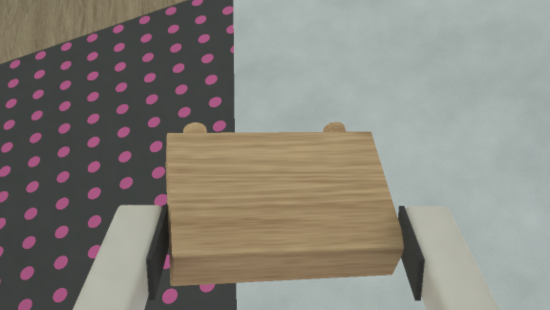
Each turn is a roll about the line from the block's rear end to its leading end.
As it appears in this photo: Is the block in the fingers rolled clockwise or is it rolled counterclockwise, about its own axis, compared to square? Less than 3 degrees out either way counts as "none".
clockwise
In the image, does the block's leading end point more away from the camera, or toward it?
away
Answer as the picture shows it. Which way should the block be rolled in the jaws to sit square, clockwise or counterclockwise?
counterclockwise
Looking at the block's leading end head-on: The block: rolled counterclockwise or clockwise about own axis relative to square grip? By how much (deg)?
counterclockwise, 8 degrees
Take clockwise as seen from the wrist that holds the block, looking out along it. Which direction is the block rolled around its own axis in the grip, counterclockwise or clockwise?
clockwise
